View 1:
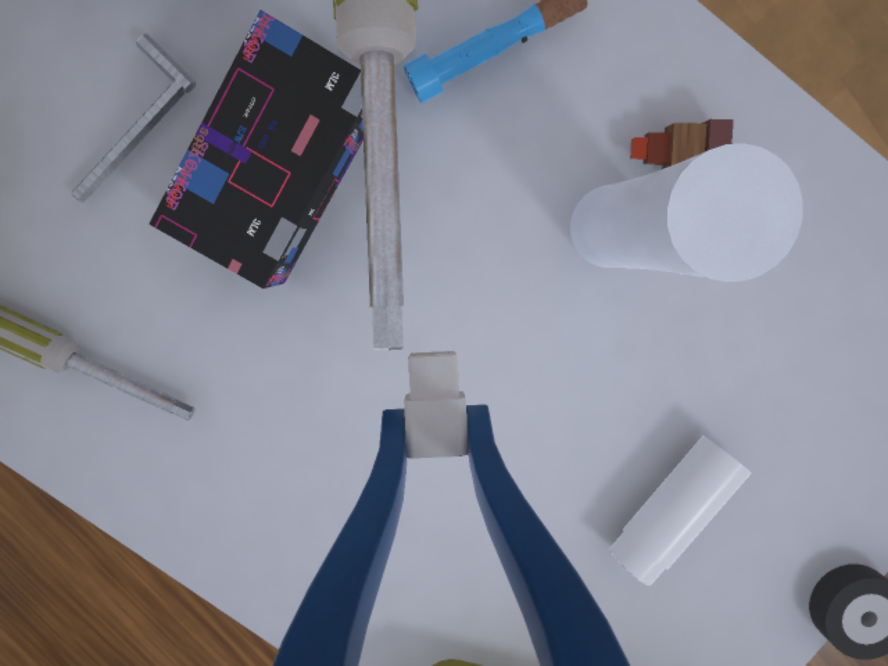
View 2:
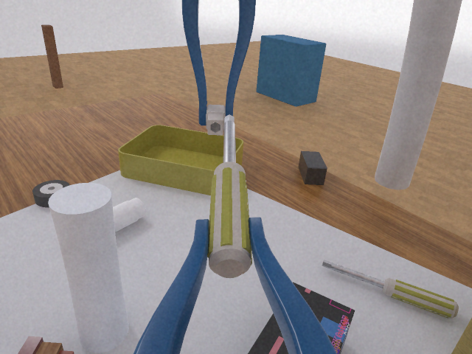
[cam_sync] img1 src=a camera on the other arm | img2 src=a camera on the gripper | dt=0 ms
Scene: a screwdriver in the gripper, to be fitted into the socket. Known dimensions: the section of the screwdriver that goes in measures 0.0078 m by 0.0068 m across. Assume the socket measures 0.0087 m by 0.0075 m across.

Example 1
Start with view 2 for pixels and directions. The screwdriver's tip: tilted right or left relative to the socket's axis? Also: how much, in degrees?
0.6° right
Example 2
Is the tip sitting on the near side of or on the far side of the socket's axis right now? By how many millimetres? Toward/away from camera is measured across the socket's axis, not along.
8.2 mm to the near side
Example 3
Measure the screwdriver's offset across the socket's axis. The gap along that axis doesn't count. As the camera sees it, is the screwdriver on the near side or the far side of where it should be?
the near side
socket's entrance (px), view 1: (432, 353)
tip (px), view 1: (388, 349)
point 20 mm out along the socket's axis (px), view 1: (428, 271)
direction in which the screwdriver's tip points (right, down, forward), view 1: [0.04, 1.00, 0.01]
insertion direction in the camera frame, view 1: [0.05, 1.00, 0.03]
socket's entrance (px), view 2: (215, 127)
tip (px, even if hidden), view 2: (229, 119)
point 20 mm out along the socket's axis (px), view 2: (214, 140)
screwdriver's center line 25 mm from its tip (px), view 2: (229, 135)
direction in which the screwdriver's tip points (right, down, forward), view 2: [-0.02, -0.59, 0.81]
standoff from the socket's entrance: 1.8 mm
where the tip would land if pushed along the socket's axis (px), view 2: (229, 117)
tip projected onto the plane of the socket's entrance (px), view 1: (389, 357)
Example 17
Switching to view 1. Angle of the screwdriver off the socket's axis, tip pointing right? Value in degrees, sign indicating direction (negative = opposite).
-0.6
